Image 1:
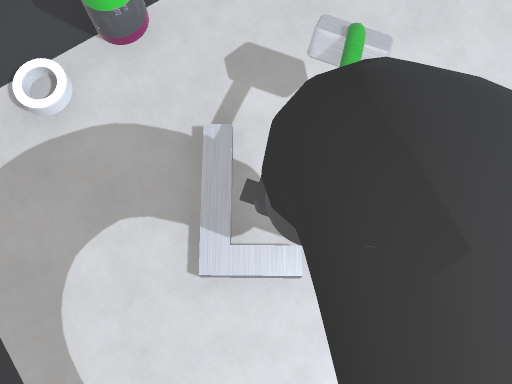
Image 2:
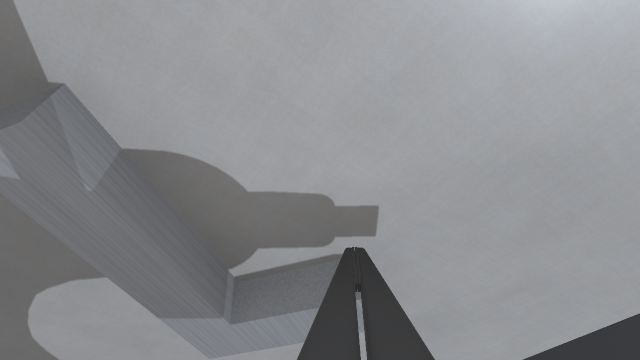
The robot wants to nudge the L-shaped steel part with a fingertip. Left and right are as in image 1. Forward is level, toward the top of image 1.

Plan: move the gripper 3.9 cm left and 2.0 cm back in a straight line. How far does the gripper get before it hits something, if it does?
About 2.8 cm
